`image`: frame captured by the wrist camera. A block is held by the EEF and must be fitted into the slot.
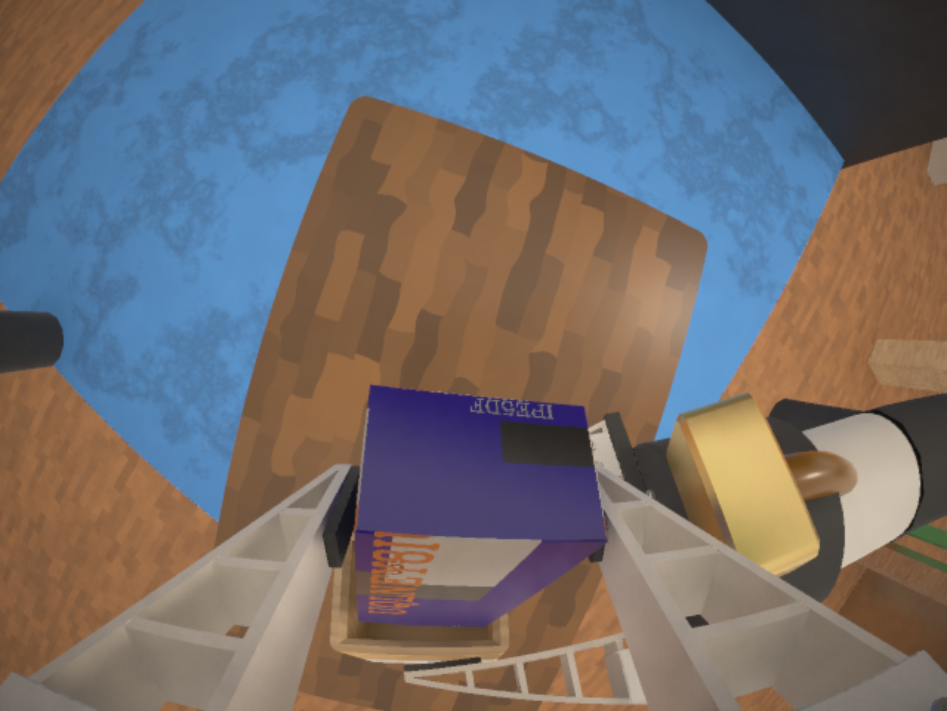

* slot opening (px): (418, 589)
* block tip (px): (422, 585)
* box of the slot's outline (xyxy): [345, 538, 493, 639]
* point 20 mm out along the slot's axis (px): (410, 573)
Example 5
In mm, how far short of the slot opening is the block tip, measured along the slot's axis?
Can't tell exactly from nearly end-on: probably 0 to 15 mm. A look from the side would help.
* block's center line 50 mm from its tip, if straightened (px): (398, 528)
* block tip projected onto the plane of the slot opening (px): (424, 589)
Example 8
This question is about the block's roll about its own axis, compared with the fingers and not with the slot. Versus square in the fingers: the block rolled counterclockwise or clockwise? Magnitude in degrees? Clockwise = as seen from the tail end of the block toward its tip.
0°
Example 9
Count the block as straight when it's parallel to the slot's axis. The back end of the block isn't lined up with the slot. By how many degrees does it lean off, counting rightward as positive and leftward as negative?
+11°
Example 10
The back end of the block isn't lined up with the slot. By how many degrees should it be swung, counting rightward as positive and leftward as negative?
-11°
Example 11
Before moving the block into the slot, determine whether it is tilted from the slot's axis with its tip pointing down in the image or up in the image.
down
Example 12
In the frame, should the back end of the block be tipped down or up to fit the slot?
down
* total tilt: 12°
